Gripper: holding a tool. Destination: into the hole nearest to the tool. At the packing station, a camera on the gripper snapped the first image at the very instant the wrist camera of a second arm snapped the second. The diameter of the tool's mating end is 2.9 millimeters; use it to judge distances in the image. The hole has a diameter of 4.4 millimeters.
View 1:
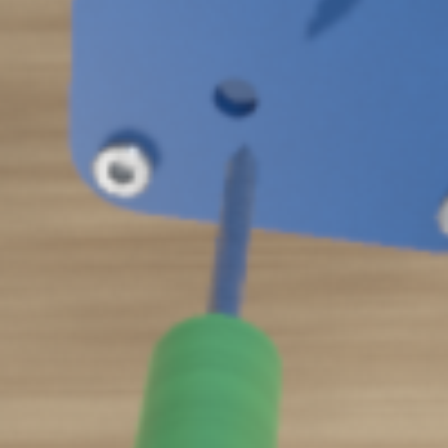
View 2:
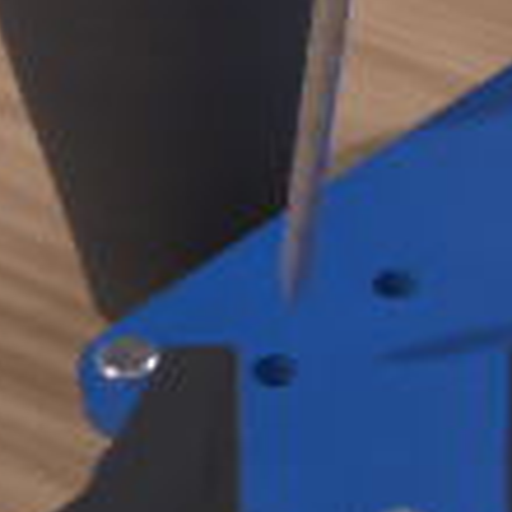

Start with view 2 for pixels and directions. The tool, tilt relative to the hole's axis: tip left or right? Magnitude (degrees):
left, 7°
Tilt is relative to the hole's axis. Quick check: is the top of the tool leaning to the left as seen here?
No.
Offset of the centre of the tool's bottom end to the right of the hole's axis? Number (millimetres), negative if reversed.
1.6
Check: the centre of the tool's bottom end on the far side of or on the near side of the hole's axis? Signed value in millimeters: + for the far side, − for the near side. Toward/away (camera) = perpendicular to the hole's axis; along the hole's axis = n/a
-1.6
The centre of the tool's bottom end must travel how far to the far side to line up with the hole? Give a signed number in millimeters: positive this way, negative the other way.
1.6
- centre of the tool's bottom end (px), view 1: [245, 145]
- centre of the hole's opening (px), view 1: [235, 98]
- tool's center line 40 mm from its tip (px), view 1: [215, 374]
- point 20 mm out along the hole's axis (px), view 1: [199, 207]
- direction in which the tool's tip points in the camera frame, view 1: [-0.06, -0.44, 0.89]
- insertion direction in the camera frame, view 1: [0.04, -0.51, 0.86]
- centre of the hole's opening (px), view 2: [274, 370]
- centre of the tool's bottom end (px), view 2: [290, 310]
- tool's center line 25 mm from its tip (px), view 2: [321, 79]
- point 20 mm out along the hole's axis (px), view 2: [268, 197]
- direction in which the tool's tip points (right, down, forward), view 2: [-0.13, 0.74, 0.66]
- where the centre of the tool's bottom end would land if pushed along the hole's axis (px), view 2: [292, 381]
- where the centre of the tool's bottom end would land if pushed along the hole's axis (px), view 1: [259, 101]
